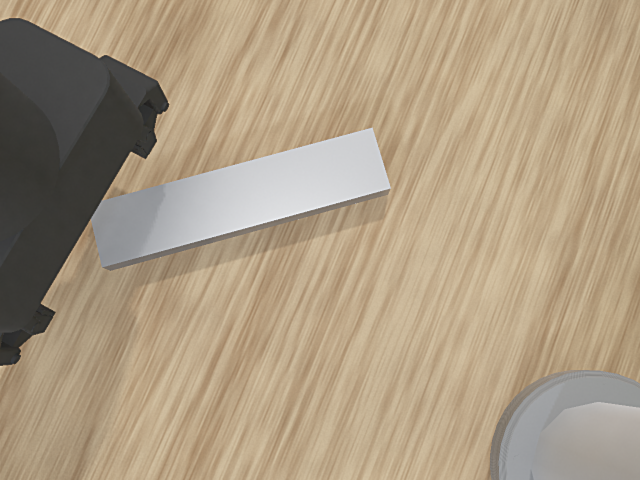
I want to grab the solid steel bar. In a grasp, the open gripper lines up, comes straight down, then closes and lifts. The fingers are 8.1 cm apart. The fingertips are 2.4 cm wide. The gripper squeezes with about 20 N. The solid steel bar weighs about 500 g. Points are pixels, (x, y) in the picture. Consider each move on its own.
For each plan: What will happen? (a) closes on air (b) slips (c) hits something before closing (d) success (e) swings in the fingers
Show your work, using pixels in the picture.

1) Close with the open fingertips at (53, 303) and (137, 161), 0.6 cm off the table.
Way in: clear.
The fingers overlap it by 0.8 cm from their tips.
They meet a corner or a slope.
That's too steep for friction to hold.
Answer: b

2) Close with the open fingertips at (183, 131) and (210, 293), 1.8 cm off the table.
Way in: clear.
Between the pads: nothing. They close 0.5 cm short of it.
Answer: a

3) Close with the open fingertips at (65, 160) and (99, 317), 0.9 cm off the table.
Way in: clear.
The fingers overlap it by 0.5 cm from their tips.
Width at the pads: 3.1 cm
Once gripped, the pads press on it head-on.
Weight: about 500 g
Center of mass: (240, 199), 7.1 cm horizontally from the middle of where it's gripped
That's more twist than the pads can resist.
Answer: e
